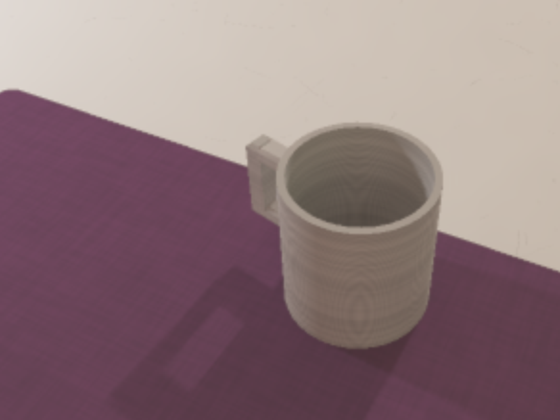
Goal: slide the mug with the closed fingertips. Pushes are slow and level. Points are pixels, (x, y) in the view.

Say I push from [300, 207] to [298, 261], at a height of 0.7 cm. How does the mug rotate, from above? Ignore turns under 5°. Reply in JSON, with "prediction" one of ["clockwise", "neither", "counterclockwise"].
{"prediction": "counterclockwise"}

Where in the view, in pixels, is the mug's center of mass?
[347, 237]

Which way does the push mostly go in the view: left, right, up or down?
down
